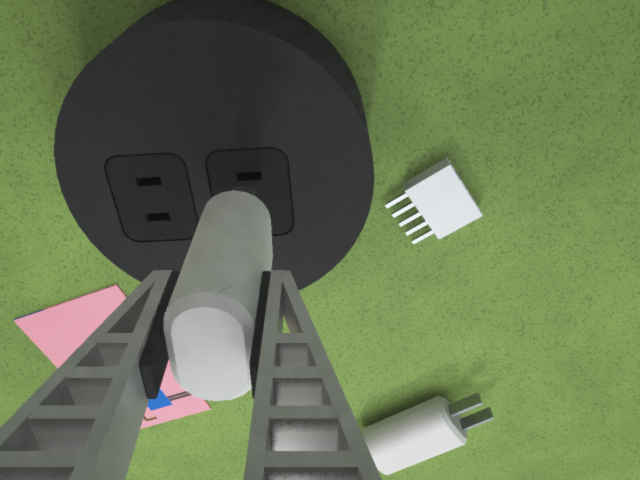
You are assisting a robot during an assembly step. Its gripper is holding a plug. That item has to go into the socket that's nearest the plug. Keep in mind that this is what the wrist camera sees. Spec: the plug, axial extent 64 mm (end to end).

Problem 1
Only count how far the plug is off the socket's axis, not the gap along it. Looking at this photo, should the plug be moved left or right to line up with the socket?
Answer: It should be moved right.
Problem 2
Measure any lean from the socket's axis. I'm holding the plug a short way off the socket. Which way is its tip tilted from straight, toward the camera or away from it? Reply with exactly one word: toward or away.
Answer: away
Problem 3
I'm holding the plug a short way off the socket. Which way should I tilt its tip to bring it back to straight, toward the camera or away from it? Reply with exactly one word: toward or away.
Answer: toward
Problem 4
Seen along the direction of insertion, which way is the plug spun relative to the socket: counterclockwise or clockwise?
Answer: It's spun clockwise.
